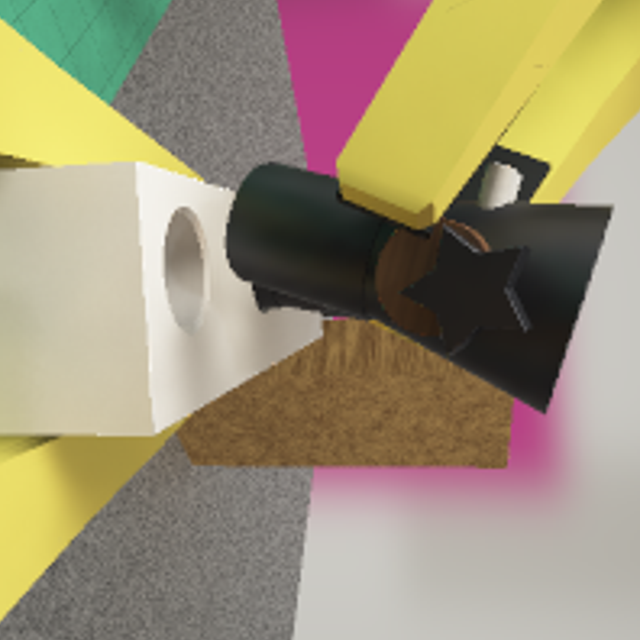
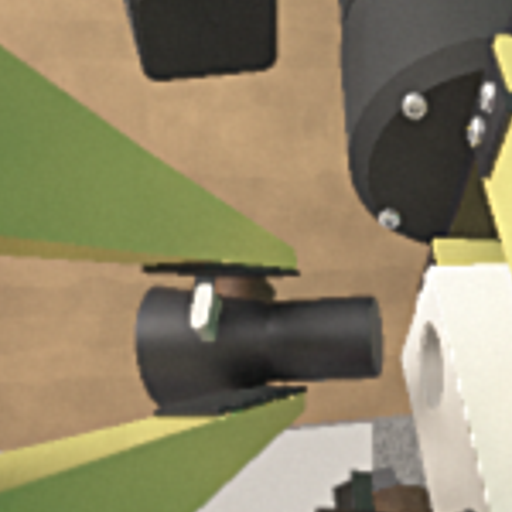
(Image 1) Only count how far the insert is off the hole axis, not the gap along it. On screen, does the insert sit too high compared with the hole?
Yes

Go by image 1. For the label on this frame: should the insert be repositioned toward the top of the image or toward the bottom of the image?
Bottom

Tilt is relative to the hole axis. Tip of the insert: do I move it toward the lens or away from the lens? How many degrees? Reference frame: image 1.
Toward the lens, 12°

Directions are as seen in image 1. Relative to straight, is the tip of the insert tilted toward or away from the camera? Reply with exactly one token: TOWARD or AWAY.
AWAY

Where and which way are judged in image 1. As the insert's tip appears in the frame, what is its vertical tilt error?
Tip tilted up

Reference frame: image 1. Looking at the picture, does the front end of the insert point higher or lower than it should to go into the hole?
higher

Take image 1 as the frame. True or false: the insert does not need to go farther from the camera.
False
